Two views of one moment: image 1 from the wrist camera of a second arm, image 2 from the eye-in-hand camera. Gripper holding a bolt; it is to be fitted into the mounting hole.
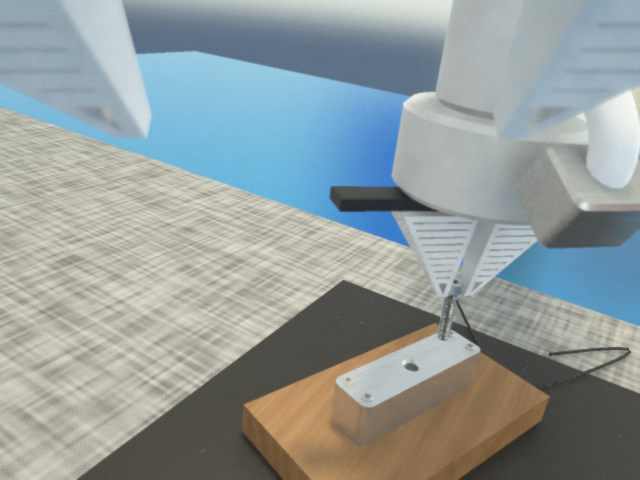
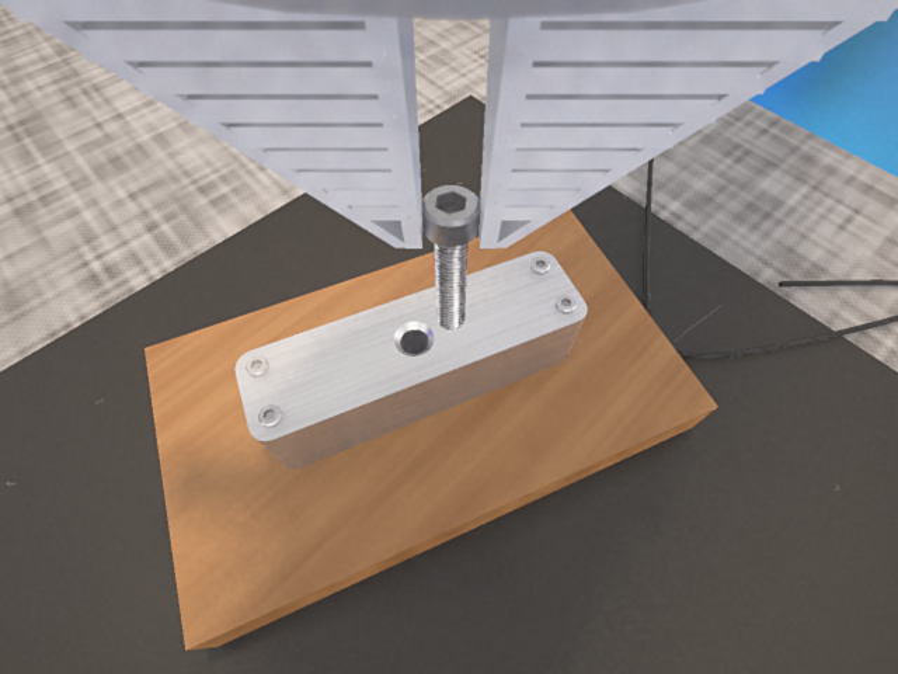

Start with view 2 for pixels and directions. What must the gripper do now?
Swing the bolt's top 3° to the near side, pivoting on its bottom. Shift the bolt 0.0087 m left and 0.0083 m to the far side. Then slide it straight in.
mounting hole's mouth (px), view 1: (411, 365)
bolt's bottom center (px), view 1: (442, 337)
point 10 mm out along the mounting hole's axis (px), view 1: (415, 349)
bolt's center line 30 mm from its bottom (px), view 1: (453, 283)
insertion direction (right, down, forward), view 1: [-0.10, 0.90, 0.42]
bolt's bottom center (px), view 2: (450, 319)
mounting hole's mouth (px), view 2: (414, 338)
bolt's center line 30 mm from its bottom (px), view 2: (450, 209)
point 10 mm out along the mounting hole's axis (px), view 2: (411, 317)
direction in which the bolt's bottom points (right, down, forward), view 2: [0.00, 0.55, 0.84]
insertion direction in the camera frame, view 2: [0.00, 0.50, 0.87]
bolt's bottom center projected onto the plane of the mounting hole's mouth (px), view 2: (450, 365)
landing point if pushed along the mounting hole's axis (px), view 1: (434, 372)
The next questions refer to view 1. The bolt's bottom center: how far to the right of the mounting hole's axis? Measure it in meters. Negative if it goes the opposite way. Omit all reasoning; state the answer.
0.0119
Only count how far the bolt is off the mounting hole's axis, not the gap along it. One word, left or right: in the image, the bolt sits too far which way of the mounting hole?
right
